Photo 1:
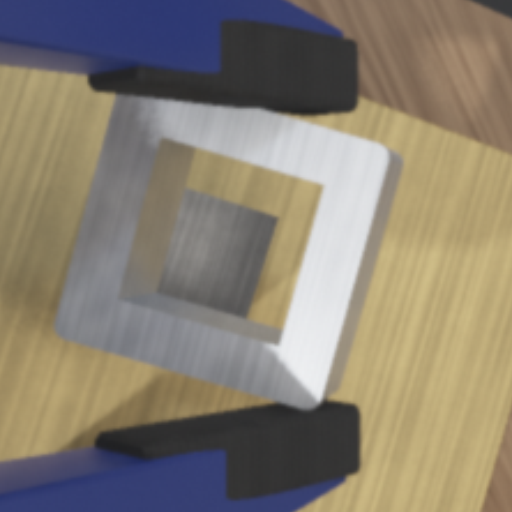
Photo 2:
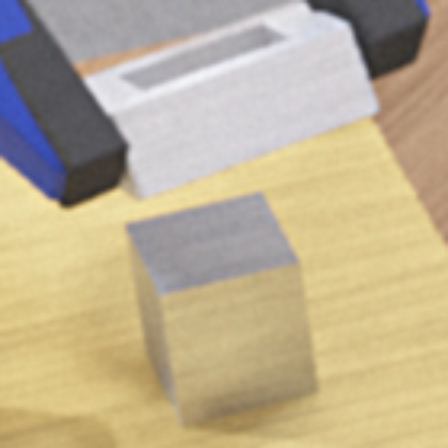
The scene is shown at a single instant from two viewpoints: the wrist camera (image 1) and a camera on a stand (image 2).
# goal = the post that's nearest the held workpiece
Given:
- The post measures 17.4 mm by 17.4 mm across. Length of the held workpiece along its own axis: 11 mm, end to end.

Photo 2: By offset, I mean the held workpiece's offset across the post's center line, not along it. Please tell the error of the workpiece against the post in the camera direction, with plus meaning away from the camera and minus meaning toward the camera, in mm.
-3.2 mm

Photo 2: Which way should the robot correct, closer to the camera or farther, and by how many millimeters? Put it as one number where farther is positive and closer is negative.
+3.2 mm

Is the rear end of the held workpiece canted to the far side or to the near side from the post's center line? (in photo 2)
Far side

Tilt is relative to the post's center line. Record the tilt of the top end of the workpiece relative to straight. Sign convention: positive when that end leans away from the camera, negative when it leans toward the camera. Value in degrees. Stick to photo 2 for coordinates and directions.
22°

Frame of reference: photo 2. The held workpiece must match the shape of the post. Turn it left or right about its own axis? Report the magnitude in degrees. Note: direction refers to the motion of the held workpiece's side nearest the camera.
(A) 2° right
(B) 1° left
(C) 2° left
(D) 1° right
C

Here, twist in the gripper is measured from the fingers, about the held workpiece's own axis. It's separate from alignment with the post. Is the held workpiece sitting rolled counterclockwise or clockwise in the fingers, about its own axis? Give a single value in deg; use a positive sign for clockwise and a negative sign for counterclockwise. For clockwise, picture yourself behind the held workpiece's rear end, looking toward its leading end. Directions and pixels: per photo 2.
16

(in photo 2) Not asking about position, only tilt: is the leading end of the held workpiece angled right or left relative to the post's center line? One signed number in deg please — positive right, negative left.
11

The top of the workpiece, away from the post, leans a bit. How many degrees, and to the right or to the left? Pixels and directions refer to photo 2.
11° to the left
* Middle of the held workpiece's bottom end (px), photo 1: [250, 240]
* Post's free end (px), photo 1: [195, 258]
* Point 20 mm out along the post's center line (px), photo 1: [210, 263]
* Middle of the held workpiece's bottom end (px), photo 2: [235, 142]
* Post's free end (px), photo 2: [211, 242]
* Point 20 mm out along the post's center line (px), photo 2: [189, 103]
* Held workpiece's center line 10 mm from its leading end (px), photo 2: [206, 64]
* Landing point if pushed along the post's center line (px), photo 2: [252, 251]
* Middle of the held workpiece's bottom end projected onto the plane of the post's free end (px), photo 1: [234, 239]
